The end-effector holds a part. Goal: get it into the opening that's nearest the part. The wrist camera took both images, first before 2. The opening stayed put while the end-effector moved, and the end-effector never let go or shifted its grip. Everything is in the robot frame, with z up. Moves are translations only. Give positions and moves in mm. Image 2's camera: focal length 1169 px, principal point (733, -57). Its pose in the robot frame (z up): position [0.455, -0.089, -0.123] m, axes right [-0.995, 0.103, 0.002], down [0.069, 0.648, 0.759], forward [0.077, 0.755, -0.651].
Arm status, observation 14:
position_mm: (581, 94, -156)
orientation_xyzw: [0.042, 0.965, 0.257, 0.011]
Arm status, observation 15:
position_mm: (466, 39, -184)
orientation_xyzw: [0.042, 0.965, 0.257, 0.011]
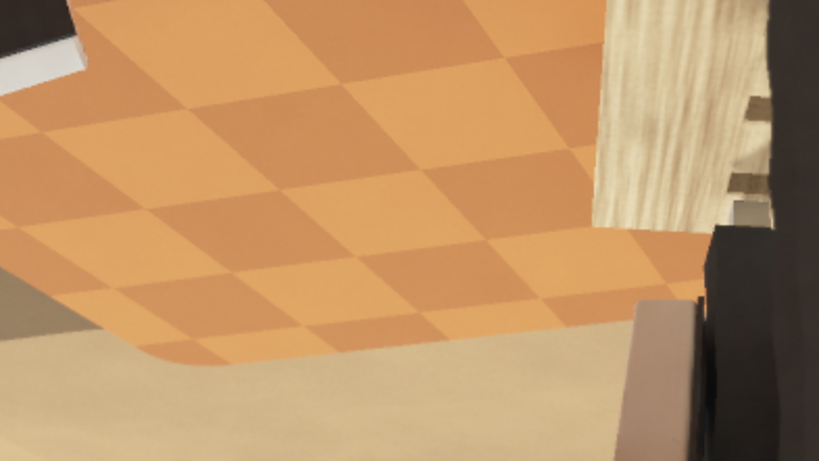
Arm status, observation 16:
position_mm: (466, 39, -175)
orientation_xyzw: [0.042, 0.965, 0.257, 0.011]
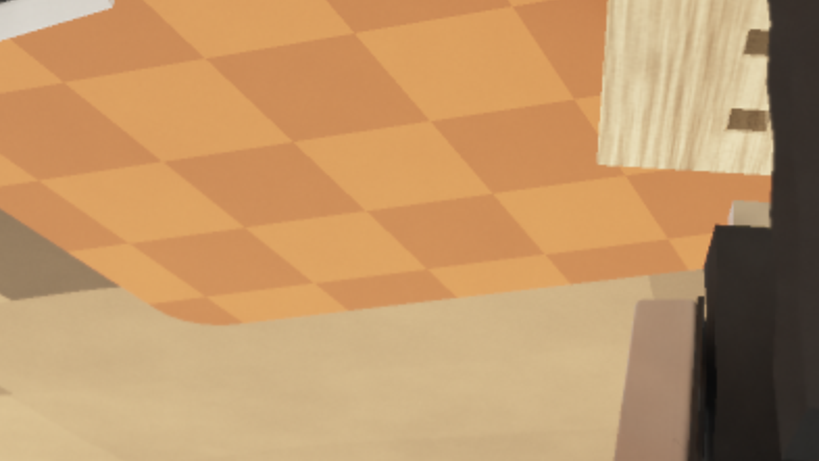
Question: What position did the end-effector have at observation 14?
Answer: (581, 94, -156)
